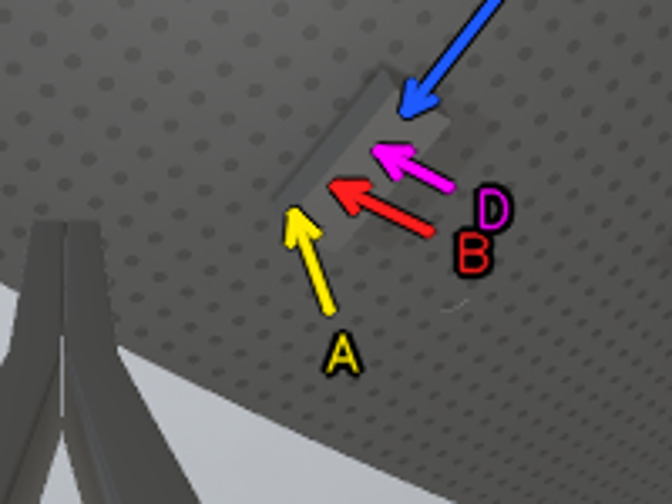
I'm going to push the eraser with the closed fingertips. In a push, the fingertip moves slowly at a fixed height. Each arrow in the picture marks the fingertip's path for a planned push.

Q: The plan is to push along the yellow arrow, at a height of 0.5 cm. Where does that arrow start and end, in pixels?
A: From (329, 310) to (294, 213)

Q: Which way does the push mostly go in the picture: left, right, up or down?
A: up

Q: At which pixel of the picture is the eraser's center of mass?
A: (360, 163)

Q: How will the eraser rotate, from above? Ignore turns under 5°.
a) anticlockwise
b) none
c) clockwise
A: c
